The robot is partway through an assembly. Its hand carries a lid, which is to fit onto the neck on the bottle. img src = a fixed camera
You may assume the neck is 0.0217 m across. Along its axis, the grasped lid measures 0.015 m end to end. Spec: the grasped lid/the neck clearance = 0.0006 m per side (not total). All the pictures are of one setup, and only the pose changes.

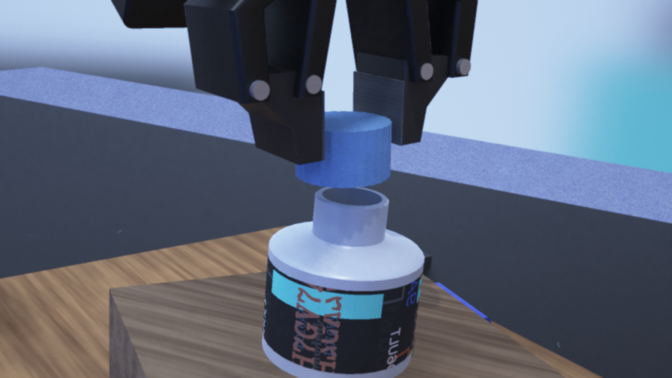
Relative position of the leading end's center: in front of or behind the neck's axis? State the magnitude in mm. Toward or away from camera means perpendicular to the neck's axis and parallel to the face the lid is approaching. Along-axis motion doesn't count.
2.6 mm in front

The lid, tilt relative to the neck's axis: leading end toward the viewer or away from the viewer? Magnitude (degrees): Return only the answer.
2° away

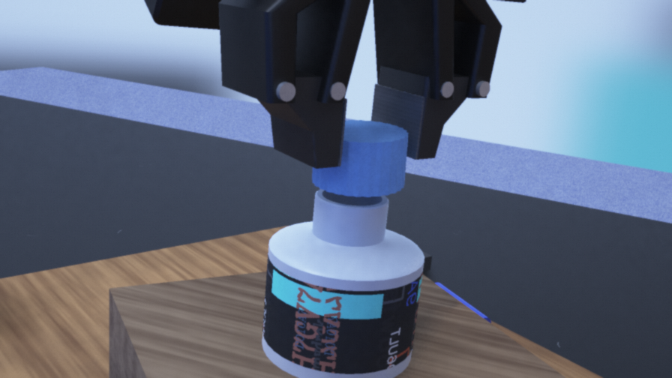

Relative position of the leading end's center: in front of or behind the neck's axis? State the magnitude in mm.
1.3 mm behind

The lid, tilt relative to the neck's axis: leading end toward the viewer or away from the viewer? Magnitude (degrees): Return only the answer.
2° away

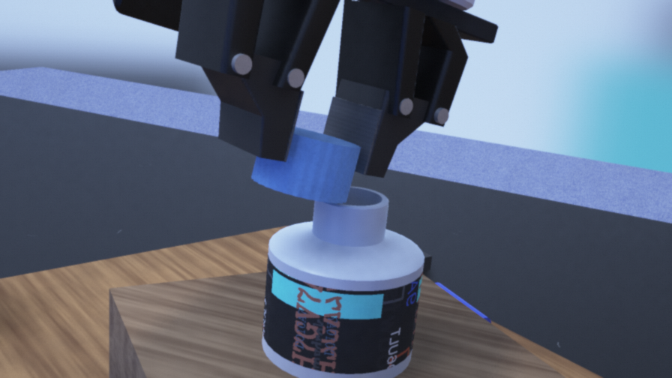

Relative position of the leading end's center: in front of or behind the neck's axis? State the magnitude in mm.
10.9 mm in front

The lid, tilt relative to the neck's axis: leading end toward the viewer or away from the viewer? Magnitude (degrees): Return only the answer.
8° toward

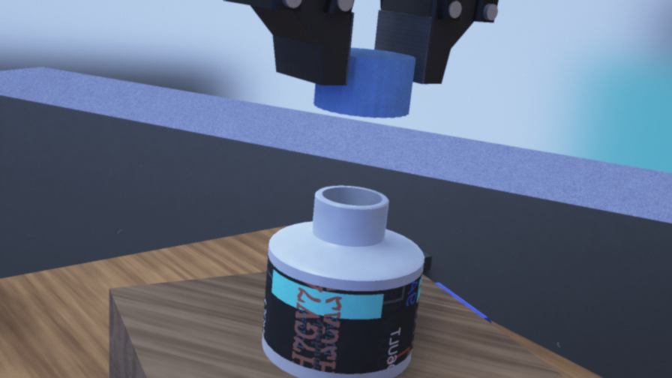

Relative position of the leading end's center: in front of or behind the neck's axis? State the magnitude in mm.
0.0 mm

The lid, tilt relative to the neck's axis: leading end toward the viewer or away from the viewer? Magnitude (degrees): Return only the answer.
0°

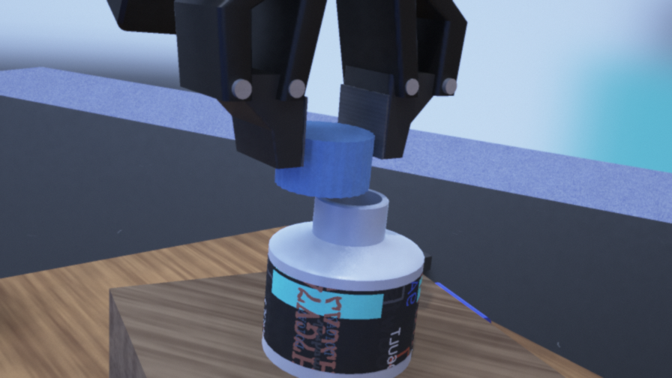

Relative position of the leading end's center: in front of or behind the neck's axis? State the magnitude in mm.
3.9 mm in front

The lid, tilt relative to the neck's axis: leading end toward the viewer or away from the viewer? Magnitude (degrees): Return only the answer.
0°

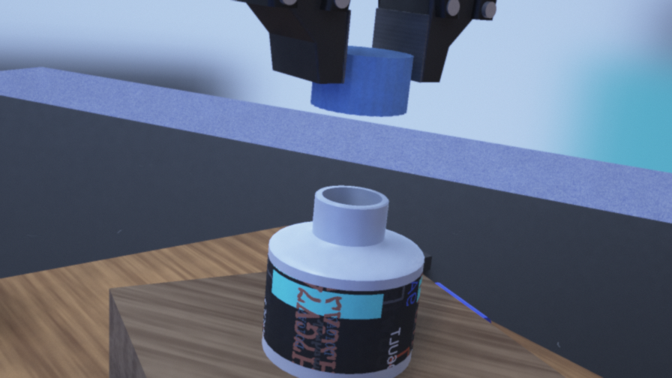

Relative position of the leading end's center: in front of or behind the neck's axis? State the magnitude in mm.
1.7 mm in front

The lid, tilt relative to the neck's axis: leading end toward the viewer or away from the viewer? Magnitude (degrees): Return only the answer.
0°

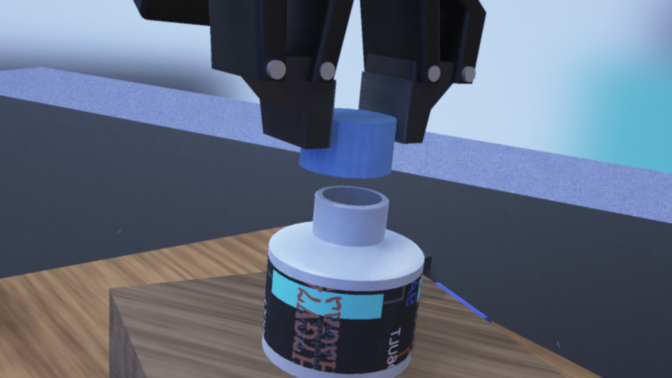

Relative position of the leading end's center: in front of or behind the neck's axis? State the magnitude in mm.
3.0 mm behind

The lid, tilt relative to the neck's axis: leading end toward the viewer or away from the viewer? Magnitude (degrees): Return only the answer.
2° toward

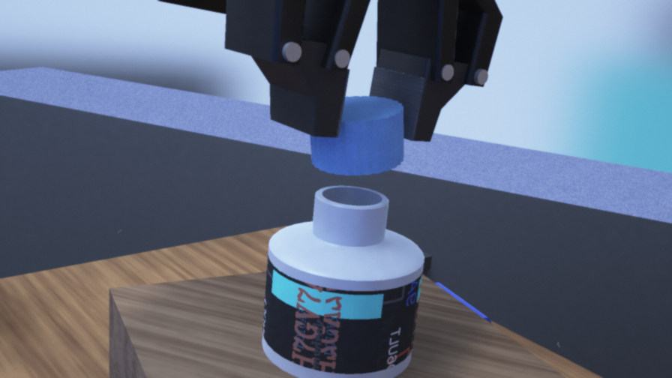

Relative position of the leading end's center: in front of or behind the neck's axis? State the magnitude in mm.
3.7 mm behind

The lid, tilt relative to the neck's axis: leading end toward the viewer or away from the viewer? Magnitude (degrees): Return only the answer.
6° away
